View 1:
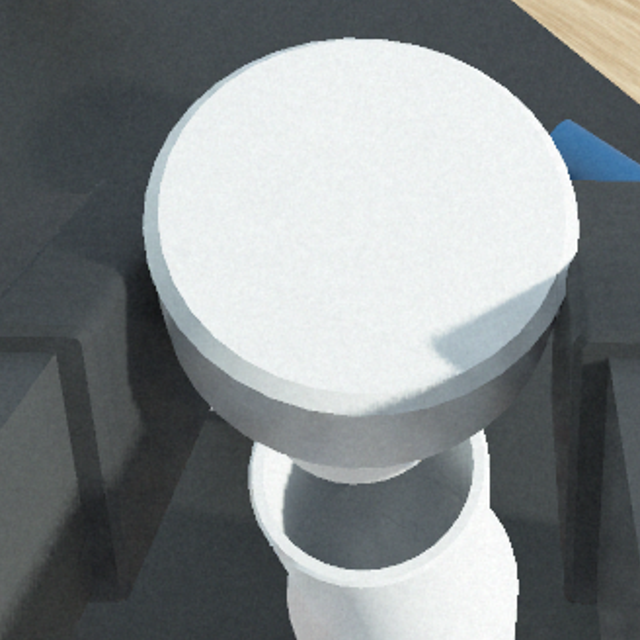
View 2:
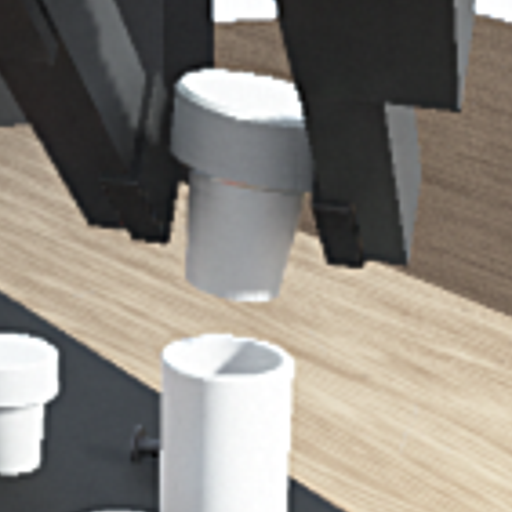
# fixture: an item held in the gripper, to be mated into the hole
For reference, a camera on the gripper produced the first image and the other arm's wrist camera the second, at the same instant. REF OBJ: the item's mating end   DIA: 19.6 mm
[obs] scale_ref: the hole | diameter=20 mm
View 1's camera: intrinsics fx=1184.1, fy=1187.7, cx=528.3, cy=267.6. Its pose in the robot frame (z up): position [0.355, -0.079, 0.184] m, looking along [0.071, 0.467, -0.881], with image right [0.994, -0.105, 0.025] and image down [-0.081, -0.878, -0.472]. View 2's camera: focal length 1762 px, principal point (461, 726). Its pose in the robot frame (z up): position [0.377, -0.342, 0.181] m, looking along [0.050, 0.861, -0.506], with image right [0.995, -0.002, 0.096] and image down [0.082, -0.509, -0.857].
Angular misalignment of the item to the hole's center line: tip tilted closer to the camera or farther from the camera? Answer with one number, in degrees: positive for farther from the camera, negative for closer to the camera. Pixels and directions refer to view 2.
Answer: +2.2
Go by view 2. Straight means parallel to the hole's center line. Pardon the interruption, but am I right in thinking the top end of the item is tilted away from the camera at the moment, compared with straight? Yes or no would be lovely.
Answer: No
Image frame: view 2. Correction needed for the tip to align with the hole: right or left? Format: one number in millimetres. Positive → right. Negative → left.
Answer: -0.6
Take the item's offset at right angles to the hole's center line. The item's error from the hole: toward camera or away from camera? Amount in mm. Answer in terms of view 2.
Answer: Away from camera, 2.4 mm.
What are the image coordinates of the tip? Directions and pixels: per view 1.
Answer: (358, 391)
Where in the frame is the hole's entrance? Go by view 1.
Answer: (369, 465)
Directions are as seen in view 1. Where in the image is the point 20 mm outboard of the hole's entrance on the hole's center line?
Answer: (345, 383)
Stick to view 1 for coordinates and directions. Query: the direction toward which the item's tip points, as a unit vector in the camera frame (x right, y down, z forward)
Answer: [-0.14, 0.45, 0.88]
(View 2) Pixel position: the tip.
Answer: (232, 283)
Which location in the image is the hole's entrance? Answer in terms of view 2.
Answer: (227, 356)
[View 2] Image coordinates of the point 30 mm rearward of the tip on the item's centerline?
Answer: (258, 109)
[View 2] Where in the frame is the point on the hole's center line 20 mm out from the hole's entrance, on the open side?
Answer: (230, 243)
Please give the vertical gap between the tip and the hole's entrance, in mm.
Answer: 12.4 mm
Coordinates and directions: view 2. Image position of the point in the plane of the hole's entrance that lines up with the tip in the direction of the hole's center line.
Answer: (230, 352)
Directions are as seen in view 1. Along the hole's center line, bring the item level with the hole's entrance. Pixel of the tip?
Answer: (371, 440)
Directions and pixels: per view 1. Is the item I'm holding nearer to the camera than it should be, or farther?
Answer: It's farther than it should be.
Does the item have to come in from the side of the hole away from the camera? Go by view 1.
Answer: Yes
